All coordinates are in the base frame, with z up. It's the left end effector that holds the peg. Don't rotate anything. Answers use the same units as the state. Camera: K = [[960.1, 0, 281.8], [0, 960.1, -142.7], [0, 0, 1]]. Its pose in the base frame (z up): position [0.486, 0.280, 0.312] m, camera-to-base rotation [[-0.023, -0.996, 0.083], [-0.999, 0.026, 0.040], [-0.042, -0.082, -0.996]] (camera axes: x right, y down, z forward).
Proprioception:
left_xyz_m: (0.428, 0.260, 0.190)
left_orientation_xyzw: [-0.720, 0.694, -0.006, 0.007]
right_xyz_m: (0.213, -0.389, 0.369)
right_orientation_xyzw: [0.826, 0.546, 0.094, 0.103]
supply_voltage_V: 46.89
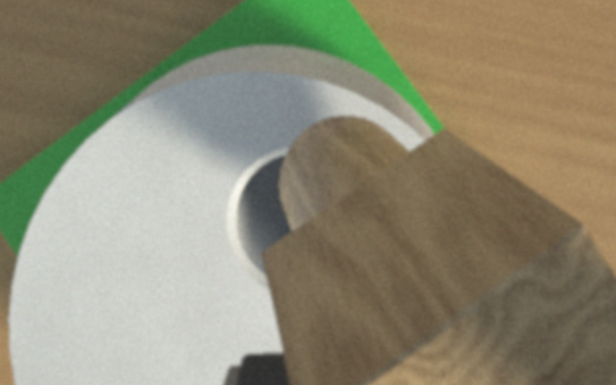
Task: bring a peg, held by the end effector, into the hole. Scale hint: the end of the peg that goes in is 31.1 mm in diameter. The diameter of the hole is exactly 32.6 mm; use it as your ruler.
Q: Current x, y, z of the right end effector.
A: (0.213, -0.389, 0.369)

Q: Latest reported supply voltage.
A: 46.89 V
